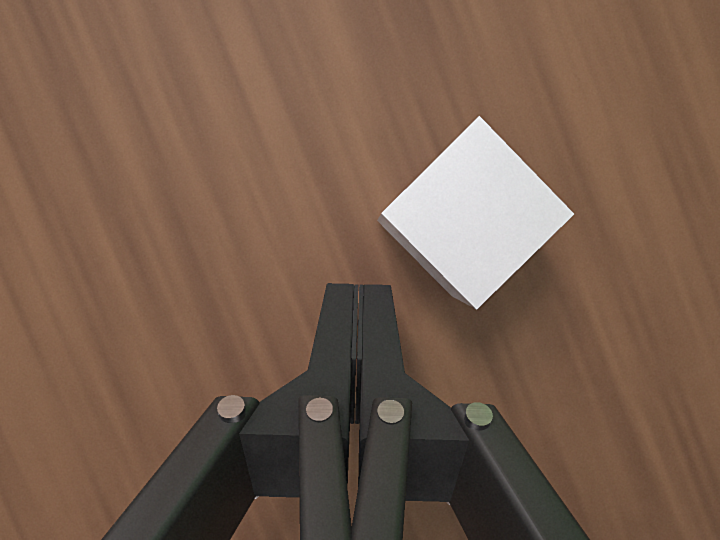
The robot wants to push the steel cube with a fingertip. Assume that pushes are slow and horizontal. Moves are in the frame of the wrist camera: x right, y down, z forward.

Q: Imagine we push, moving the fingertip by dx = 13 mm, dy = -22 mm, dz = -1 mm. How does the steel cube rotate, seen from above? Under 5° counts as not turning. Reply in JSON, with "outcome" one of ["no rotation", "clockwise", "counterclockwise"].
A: {"outcome": "clockwise"}
